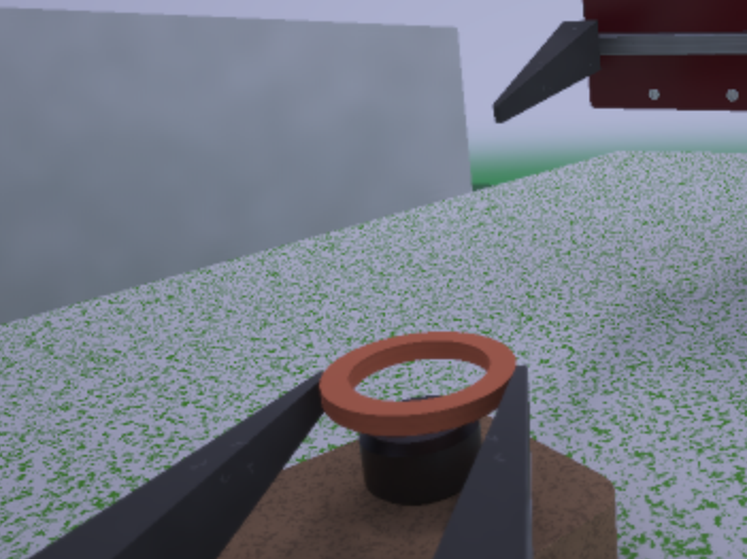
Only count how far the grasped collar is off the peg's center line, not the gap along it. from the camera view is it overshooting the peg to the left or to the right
to the right
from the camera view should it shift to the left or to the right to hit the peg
to the left
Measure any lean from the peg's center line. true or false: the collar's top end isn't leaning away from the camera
true
